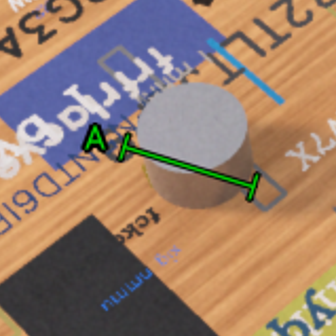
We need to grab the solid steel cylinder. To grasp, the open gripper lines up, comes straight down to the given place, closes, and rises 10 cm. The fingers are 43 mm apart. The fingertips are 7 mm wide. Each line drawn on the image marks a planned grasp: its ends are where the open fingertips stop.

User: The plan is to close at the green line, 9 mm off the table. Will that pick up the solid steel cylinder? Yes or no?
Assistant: Yes
